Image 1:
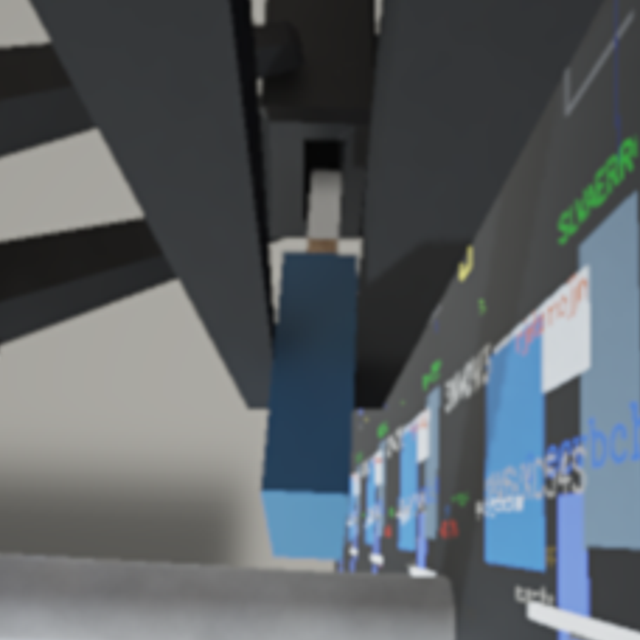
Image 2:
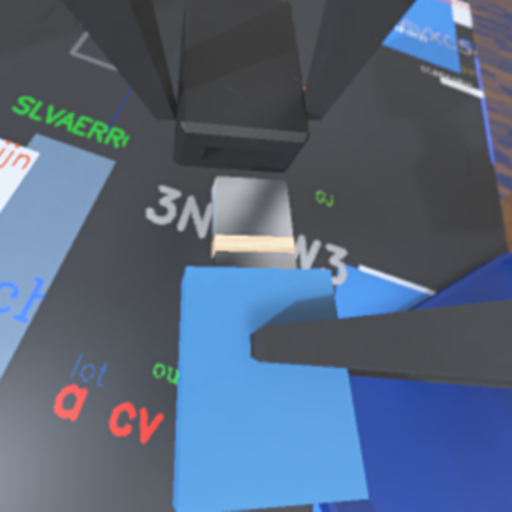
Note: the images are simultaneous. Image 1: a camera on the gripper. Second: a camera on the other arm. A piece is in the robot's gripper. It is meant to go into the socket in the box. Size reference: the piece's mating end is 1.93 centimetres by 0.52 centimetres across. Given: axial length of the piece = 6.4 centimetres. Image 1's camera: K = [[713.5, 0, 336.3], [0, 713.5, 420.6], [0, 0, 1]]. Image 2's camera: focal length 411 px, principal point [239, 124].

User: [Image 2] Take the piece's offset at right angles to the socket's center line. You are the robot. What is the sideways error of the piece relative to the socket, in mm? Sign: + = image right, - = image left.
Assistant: +1.6 mm
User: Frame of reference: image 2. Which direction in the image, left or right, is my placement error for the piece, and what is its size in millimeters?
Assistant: Right, 1.6 mm
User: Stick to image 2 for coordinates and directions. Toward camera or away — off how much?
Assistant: 1.0 mm away from the camera.
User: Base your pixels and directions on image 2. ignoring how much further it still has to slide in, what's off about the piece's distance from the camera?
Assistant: it's too far
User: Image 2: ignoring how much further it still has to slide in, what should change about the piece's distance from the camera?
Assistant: make it closer
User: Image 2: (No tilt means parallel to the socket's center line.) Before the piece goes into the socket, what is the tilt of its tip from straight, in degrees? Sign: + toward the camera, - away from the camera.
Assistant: -3°
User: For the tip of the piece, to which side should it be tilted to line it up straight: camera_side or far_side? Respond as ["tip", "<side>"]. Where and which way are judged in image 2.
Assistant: ["tip", "camera_side"]
